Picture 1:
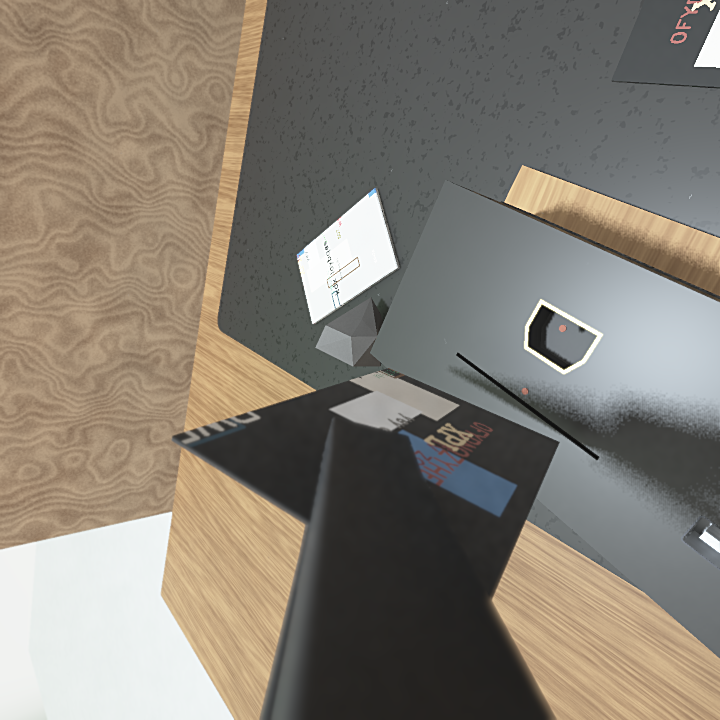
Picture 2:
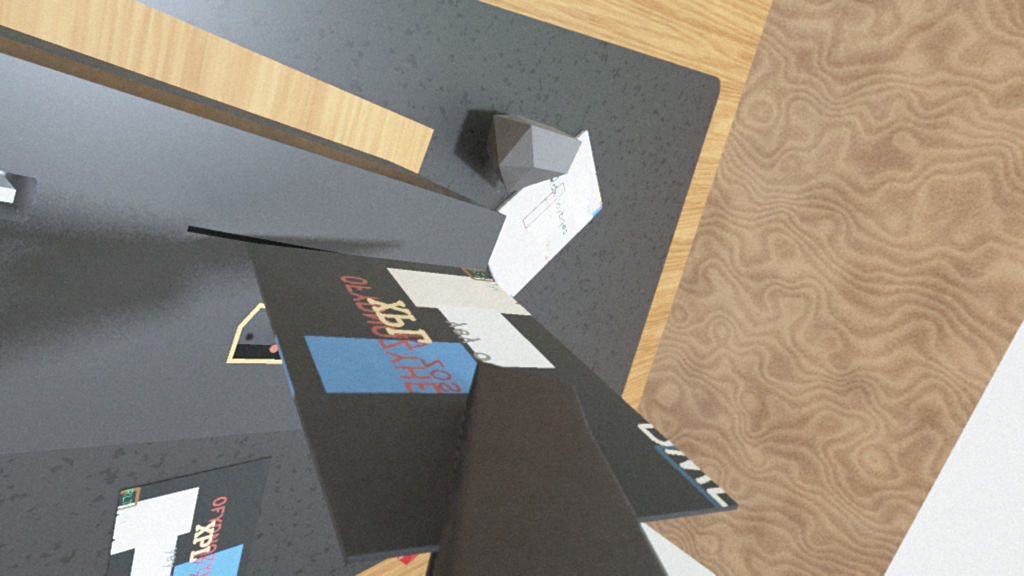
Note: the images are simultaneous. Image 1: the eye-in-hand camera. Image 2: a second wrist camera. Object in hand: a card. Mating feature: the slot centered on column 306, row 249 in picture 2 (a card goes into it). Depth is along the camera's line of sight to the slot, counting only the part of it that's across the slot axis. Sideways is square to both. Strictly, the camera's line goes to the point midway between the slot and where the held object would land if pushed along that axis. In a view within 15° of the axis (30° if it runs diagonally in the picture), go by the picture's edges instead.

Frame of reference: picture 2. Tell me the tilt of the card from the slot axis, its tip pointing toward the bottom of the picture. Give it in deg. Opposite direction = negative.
-10

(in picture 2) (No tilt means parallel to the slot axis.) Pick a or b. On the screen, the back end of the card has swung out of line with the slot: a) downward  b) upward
a

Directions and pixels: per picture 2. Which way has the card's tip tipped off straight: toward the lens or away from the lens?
Away from the lens, by 17°.

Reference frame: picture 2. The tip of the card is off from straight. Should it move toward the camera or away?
toward

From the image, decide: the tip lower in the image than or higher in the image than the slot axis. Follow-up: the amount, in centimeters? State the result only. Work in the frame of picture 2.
0.7 cm higher

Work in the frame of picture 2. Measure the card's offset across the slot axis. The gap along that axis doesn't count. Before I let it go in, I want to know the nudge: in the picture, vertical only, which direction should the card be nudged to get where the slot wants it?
Down

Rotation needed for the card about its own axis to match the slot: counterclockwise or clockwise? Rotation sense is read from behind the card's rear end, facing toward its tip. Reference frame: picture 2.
Clockwise

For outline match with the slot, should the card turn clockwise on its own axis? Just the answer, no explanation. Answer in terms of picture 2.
Yes

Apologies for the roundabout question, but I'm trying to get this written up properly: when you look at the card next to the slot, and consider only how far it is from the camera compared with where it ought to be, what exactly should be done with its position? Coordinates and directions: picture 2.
Move it closer to the camera

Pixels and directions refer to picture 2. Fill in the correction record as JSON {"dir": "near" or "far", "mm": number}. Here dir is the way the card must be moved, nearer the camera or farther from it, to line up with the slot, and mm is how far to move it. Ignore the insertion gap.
{"dir": "near", "mm": 5}
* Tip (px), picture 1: [467, 403]
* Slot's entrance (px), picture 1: [519, 400]
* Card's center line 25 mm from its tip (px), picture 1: [440, 422]
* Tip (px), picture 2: [375, 259]
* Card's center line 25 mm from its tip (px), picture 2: [410, 305]
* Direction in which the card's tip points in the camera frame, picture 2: [-0.45, -0.40, 0.80]
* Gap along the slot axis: 1.6 cm
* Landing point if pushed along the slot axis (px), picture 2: [337, 235]
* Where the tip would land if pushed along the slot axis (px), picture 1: [495, 400]
